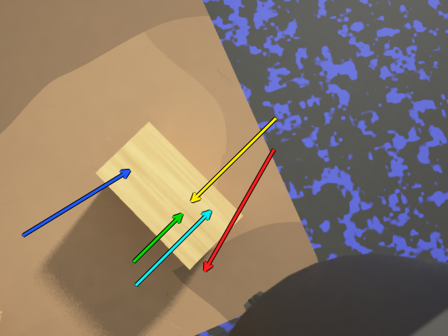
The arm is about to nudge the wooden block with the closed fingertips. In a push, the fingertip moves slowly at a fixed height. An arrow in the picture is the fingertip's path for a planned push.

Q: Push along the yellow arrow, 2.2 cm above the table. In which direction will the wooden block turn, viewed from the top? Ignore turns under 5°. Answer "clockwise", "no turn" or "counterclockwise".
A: clockwise
